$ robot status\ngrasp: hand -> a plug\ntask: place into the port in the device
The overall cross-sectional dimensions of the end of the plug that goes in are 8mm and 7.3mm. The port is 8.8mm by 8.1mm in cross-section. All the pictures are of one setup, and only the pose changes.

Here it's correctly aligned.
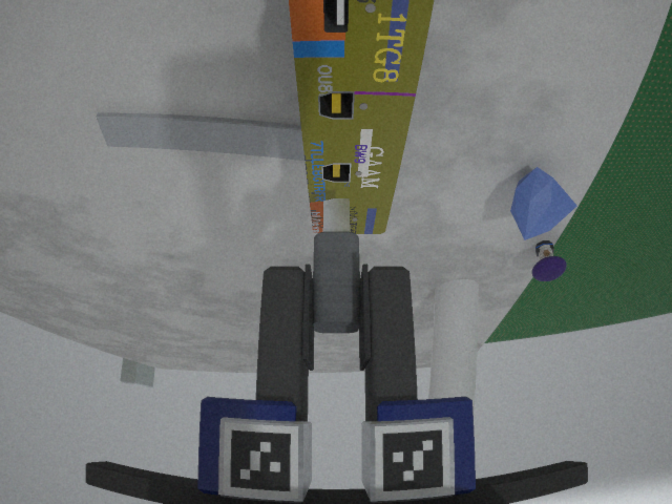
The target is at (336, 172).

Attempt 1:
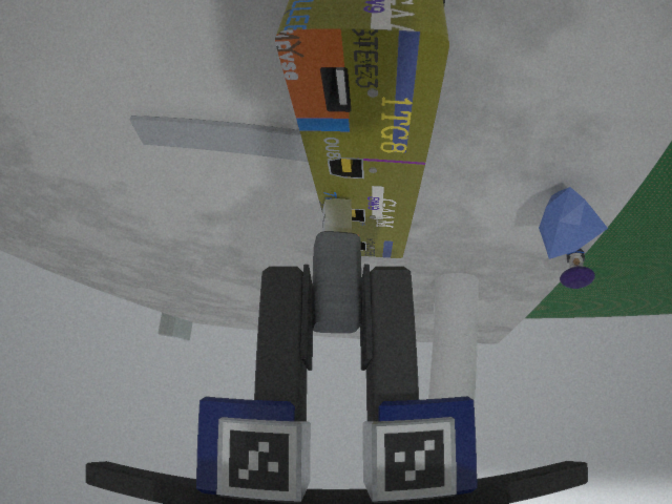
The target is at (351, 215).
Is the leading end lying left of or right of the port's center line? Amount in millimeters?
left, 4.9 mm

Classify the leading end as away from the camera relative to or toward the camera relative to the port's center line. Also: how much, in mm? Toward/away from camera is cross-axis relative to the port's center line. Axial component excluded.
toward, 10.0 mm
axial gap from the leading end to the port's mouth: 2.0 mm

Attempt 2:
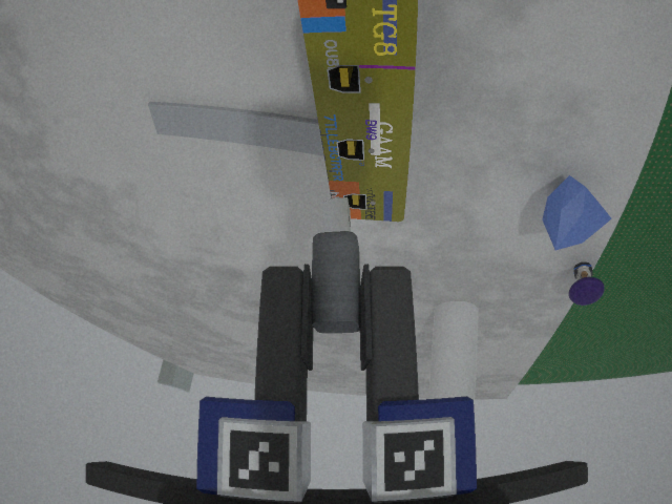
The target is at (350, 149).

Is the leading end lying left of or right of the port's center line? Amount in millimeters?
left, 1.5 mm

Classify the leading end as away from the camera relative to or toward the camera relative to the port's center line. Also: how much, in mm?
away, 0.2 mm
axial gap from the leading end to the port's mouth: 23.5 mm

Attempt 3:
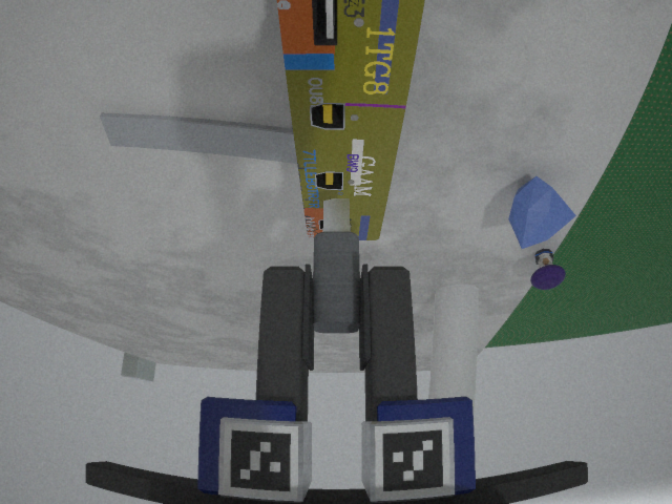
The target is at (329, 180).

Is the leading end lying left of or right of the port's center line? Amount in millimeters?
right, 2.5 mm

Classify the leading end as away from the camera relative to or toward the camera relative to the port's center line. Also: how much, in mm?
toward, 3.0 mm
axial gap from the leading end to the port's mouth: 11.0 mm

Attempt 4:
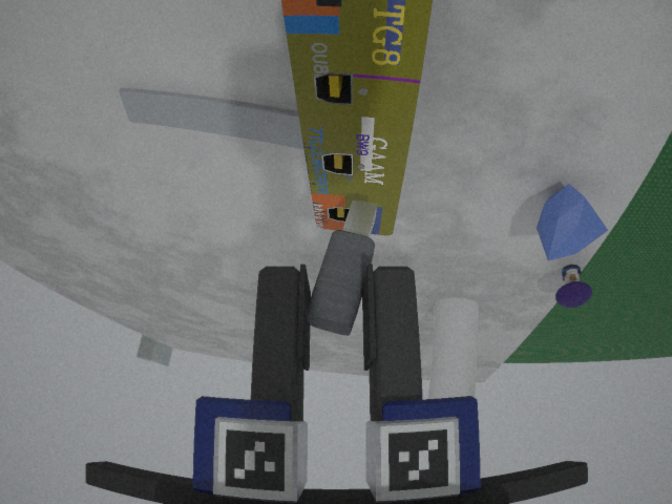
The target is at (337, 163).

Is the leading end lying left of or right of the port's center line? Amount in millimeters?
right, 9.5 mm

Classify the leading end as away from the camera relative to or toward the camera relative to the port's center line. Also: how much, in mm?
away, 7.1 mm
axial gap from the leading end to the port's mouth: 9.2 mm

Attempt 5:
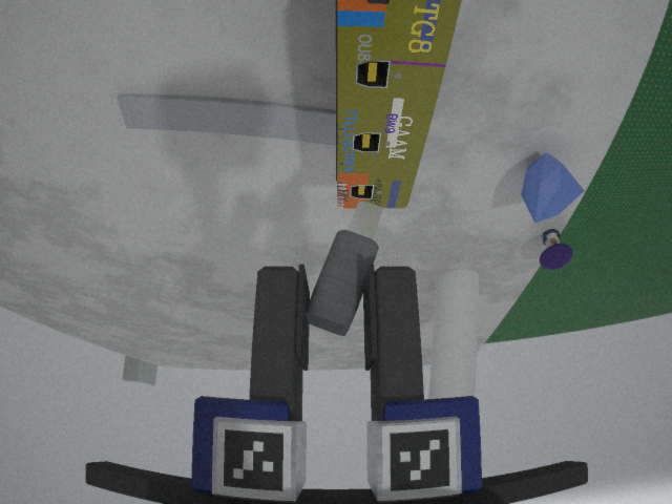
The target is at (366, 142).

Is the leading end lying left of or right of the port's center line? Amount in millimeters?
left, 0.3 mm

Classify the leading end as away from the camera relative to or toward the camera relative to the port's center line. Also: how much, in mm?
away, 1.7 mm
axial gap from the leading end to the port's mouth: 24.9 mm

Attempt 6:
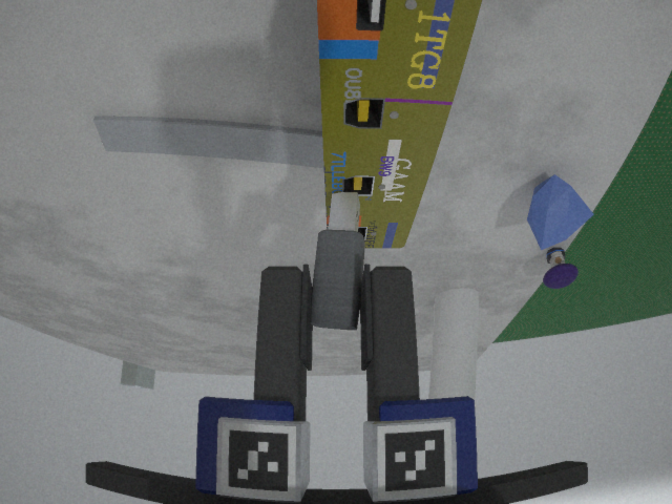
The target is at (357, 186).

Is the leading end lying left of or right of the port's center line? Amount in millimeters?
left, 3.4 mm

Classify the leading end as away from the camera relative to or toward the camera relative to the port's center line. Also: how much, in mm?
away, 2.1 mm
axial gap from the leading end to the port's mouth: 2.5 mm

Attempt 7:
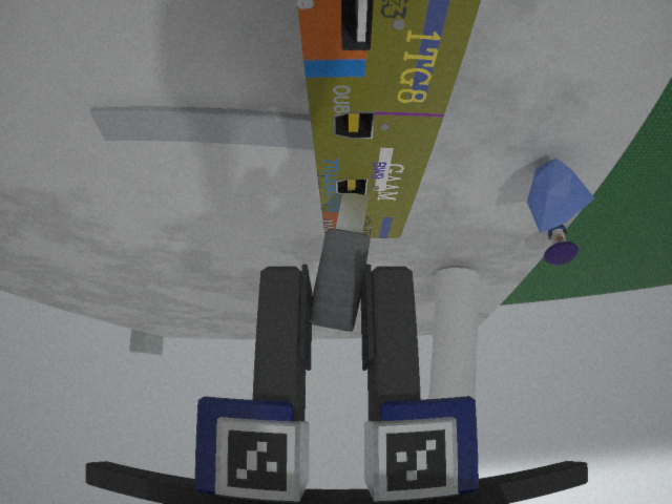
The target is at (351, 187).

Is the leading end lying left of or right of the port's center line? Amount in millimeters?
right, 1.0 mm

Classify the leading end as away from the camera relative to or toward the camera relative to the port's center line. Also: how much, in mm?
away, 1.1 mm
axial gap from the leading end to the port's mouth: 3.3 mm
